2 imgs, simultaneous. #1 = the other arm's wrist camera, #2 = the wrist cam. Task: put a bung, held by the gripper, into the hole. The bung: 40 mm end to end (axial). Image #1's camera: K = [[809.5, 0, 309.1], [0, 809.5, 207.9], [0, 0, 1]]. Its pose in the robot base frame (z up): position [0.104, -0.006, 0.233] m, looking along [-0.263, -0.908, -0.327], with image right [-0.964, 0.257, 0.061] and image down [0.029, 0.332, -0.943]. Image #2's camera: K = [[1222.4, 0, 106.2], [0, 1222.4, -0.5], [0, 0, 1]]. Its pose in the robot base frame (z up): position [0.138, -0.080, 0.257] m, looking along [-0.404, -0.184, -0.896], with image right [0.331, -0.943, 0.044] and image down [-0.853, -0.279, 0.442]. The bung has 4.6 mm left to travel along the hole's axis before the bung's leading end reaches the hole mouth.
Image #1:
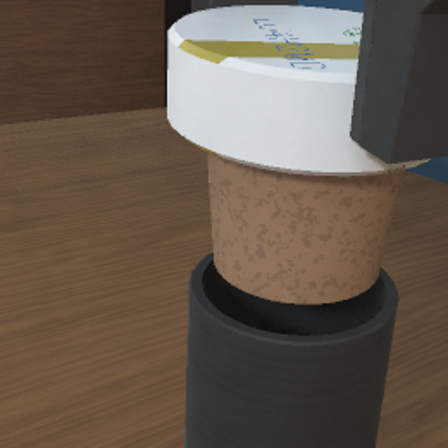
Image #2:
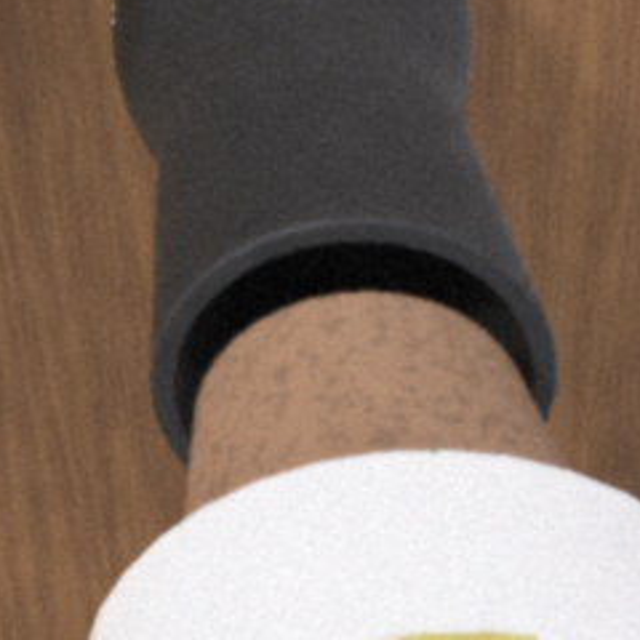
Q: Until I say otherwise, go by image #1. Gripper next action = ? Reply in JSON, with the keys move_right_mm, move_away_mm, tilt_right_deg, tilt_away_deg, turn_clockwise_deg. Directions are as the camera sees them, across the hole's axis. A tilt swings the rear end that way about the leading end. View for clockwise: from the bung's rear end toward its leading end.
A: {"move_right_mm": 0.0, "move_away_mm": -0.1, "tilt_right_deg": 0, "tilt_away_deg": 0, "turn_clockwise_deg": 0}
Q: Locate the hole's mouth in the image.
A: [294, 283]
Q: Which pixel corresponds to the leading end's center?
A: [297, 260]
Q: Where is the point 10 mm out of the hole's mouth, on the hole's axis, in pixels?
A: [299, 232]
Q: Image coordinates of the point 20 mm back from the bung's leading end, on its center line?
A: [306, 153]
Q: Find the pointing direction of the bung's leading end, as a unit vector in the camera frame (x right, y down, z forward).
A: [-0.08, 0.90, 0.42]
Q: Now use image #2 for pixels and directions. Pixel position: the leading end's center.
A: [358, 425]
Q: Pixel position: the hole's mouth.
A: [351, 388]
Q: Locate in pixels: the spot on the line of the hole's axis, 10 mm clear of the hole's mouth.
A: [366, 471]
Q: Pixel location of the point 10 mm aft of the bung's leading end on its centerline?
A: [375, 515]
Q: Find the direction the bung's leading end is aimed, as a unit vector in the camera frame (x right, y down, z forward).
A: [0.05, -0.41, 0.91]
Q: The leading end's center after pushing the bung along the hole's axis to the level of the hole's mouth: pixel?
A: [352, 389]
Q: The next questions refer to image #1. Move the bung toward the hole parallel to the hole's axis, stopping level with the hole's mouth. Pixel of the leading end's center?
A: [294, 282]
